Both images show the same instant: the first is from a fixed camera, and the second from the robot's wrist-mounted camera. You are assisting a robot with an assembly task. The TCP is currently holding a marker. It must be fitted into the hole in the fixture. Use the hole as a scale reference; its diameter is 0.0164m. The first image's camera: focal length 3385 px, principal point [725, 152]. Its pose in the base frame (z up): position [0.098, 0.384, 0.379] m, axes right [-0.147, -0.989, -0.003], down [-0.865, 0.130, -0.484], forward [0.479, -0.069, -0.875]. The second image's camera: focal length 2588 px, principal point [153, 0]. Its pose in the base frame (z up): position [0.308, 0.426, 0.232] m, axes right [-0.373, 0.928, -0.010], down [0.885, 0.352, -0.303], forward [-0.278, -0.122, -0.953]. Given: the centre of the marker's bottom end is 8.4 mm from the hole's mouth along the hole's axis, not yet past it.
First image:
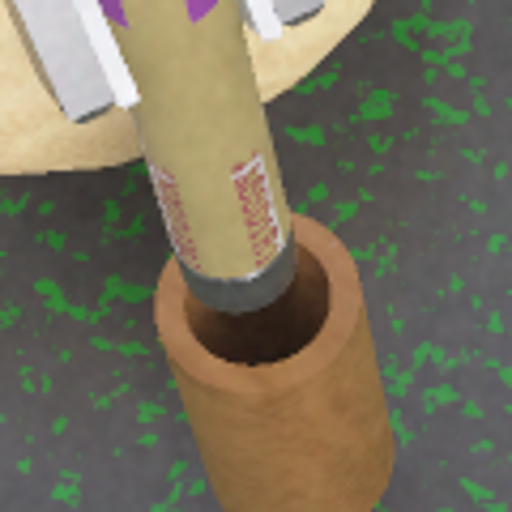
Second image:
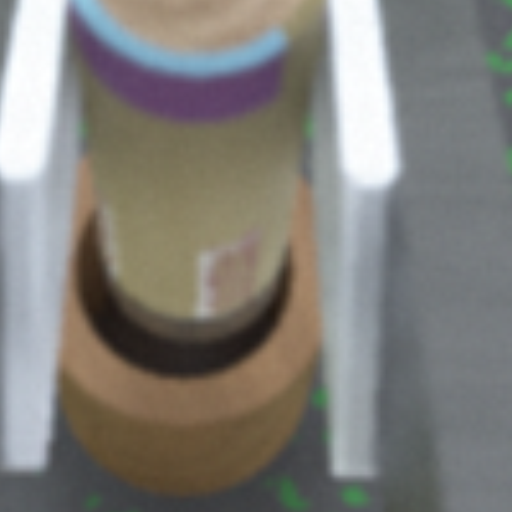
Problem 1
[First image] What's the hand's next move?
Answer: It's lined up and straight, so push it straight in.
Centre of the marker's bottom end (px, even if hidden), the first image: [240, 264]
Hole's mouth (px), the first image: [257, 299]
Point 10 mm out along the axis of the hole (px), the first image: [246, 258]
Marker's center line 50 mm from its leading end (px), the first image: [174, 26]
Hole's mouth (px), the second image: [183, 270]
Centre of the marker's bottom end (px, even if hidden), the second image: [193, 253]
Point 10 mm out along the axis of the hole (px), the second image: [183, 241]
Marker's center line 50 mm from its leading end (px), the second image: [196, 52]
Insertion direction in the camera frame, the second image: [0.01, 0.30, 0.95]
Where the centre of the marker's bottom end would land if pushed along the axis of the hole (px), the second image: [192, 277]
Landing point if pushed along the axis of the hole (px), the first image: [250, 298]
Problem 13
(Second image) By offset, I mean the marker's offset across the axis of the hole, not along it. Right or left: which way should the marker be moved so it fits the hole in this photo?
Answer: left
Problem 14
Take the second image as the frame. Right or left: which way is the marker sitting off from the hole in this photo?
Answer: right
